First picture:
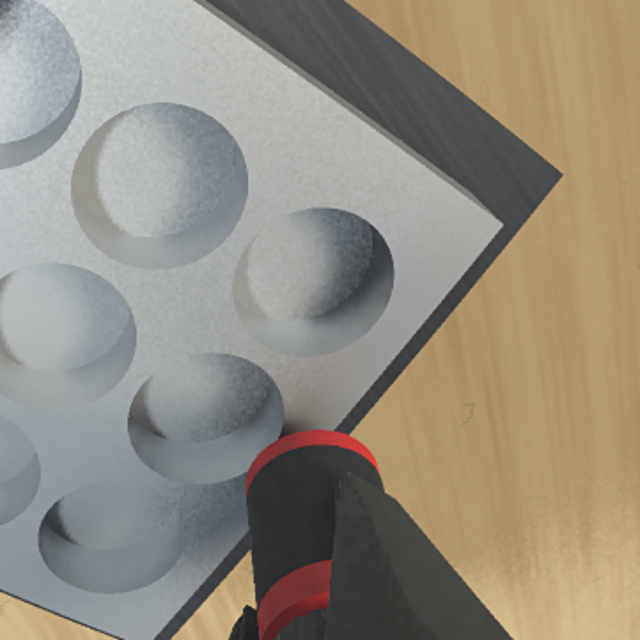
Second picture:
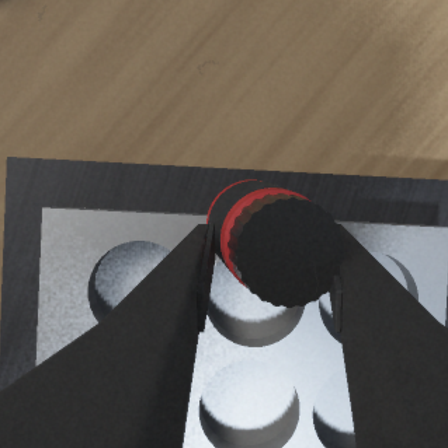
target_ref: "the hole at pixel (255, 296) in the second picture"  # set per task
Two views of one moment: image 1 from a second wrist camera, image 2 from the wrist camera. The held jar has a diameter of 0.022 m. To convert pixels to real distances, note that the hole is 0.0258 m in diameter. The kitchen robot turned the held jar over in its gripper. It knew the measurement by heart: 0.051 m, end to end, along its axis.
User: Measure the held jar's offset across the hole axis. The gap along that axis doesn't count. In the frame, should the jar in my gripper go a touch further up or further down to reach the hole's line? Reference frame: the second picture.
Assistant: down
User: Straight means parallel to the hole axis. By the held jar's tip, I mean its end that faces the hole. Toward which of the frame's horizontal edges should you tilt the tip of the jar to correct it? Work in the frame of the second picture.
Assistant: Toward the bottom edge
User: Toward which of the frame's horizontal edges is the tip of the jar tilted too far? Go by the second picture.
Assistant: Toward the top edge
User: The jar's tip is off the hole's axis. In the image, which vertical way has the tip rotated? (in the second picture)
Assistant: Up
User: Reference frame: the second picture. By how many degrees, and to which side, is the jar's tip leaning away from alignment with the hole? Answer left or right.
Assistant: 6 degrees, left
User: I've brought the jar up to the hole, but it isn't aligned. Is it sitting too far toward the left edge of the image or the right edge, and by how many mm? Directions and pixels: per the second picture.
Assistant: The left edge, 2 mm
